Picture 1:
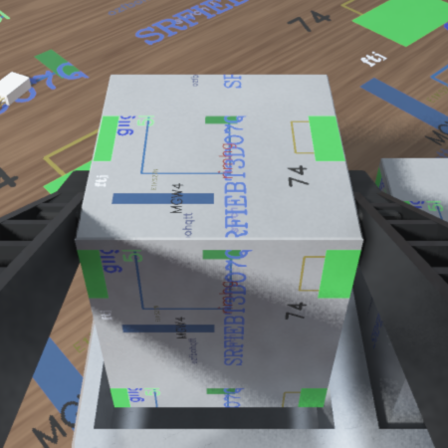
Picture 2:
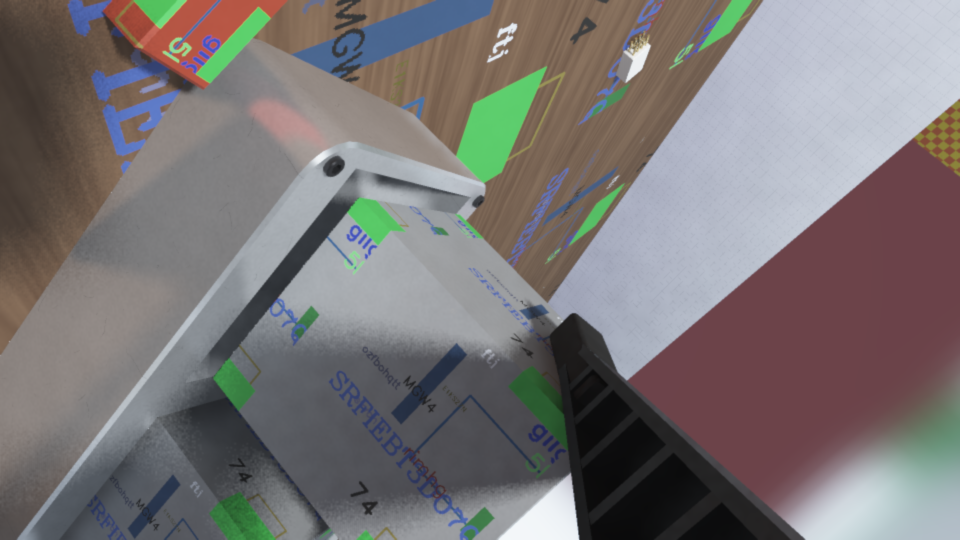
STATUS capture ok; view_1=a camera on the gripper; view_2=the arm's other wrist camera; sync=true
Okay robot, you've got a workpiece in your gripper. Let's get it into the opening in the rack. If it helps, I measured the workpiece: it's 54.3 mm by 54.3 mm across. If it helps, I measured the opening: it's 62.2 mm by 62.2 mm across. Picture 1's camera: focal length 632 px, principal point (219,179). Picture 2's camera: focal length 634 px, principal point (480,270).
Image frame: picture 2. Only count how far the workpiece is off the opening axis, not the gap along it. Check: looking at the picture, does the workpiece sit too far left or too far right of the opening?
Too far left

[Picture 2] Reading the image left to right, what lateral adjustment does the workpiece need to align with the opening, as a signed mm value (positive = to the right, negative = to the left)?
+0.7 mm

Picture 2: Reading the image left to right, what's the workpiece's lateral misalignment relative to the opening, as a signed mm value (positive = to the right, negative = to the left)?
-0.7 mm

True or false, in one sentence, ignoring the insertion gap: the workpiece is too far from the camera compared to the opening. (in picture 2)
True, it is too far from the camera.

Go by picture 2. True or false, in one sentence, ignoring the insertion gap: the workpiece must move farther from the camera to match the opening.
False, it must not move farther from the camera.
